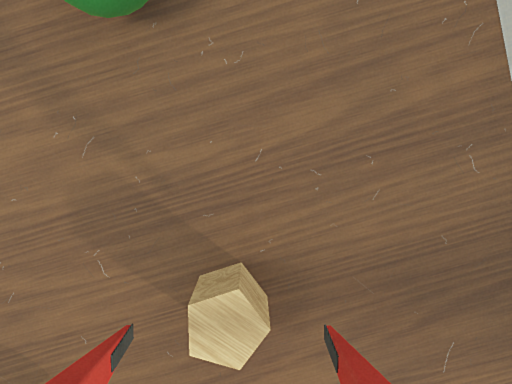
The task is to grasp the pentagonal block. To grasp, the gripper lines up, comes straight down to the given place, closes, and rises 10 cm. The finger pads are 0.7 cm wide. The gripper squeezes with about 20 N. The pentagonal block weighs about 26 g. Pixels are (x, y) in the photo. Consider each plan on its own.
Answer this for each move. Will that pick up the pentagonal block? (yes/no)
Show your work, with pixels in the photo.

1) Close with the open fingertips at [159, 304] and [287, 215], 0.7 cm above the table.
Way in: clear.
The fingers overlap it by 3.2 cm from their tips.
They only catch its edge, so the first finger pushes it aside.
Answer: no

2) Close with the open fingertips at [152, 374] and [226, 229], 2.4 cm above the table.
Way in: clear.
The fingers overlap it by 1.5 cm from their tips.
They meet a corner or a slope.
That's too steep for friction to hold.
Answer: no

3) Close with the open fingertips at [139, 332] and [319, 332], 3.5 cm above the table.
Way in: clear.
The fingers overlap it by 0.5 cm from their tips.
Width at the pads: 3.8 cm
Once gripped, the pads press on it about 20° from head-on.
Weight: about 26 g
Center of mass: [228, 311], 0.4 cm horizontally from the middle of where it's gripped
The pads can hold that.
Answer: yes

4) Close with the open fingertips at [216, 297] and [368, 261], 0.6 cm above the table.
Way in: a finger hits the pentagonal block at [210, 333].
Answer: no

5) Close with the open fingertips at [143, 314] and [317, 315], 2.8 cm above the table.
Way in: clear.
The fingers overlap it by 1.1 cm from their tips.
Width at the pads: 3.8 cm
Once gripped, the pads press on it head-on.
Weight: about 26 g
Center of mass: [228, 311], 0.3 cm horizontally from the middle of where it's gripped
The pads can hold that.
Answer: yes

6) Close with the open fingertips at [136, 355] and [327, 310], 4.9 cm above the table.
Way in: clear.
Between the pads: nothing. They close 1.0 cm short of it.
Answer: no
